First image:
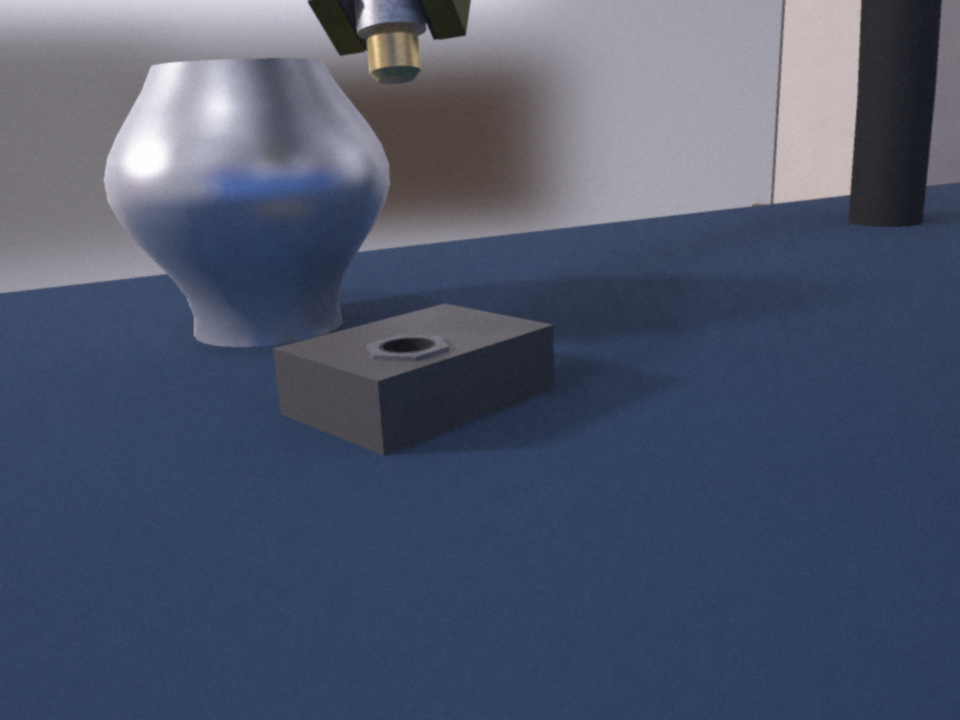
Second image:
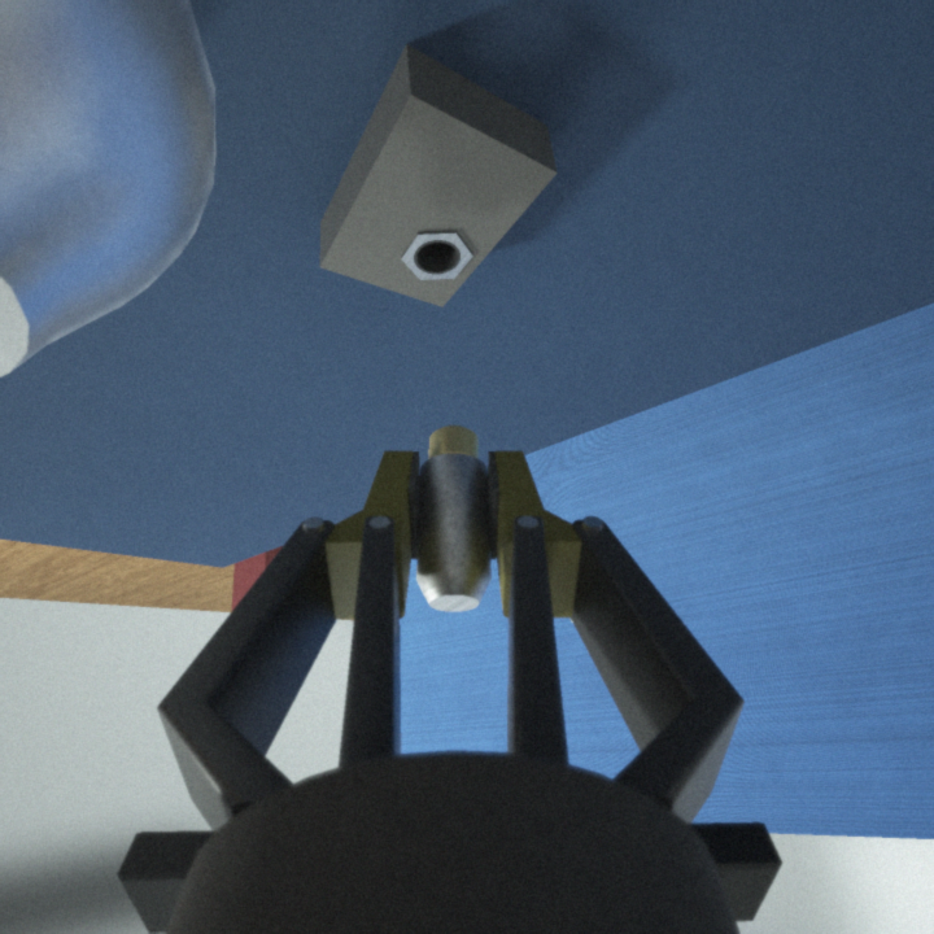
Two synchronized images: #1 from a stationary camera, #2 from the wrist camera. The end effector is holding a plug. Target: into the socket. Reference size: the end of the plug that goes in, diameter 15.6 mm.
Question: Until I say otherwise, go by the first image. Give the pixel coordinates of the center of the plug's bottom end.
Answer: (396,80)
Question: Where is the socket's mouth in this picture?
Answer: (407,345)
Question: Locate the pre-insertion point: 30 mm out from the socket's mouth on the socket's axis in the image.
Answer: (400,251)
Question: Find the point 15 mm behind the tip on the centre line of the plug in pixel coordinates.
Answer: (391,28)
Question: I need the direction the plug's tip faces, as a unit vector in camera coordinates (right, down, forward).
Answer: [0.08, 0.99, 0.12]
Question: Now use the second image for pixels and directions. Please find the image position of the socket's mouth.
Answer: (437,257)
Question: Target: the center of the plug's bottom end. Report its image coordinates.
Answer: (453,434)
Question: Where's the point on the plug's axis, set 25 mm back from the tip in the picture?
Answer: (453,503)
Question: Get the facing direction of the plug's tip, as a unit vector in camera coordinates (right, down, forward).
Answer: [-0.01, -0.84, 0.53]
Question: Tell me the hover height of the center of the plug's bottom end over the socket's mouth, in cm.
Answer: 8.04
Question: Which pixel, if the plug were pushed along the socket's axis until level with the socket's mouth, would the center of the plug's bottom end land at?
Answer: (435,241)
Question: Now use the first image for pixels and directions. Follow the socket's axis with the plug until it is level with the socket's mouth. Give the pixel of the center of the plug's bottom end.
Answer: (413,338)
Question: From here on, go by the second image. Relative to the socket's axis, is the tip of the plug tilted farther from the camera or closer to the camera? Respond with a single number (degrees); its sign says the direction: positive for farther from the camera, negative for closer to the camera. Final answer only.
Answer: +10
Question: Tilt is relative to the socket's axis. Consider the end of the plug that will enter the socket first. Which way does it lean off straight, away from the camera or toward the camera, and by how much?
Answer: Away from the camera, 10°
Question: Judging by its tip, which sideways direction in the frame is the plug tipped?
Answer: Right
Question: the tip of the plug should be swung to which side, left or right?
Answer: left
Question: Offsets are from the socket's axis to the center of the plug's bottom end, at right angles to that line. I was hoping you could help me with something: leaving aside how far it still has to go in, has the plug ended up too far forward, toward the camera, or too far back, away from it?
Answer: forward
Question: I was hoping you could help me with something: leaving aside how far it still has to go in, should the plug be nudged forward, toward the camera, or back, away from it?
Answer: back
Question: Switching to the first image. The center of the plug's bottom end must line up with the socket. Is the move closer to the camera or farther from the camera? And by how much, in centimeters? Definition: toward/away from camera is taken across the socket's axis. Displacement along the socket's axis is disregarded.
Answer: 0.80 cm closer
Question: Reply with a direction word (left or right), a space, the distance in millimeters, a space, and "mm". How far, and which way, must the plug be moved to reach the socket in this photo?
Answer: left 2.3 mm
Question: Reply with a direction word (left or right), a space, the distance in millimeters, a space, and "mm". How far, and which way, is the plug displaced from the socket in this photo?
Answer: right 2.3 mm
